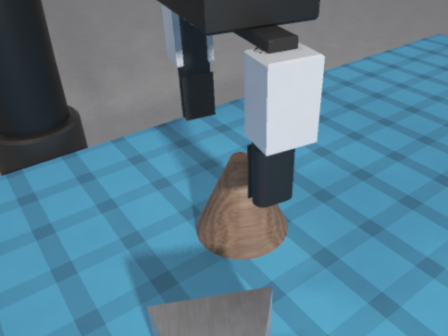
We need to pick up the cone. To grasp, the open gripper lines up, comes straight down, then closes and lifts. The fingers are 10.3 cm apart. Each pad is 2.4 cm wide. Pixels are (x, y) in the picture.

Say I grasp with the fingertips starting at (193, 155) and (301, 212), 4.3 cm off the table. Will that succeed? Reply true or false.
true
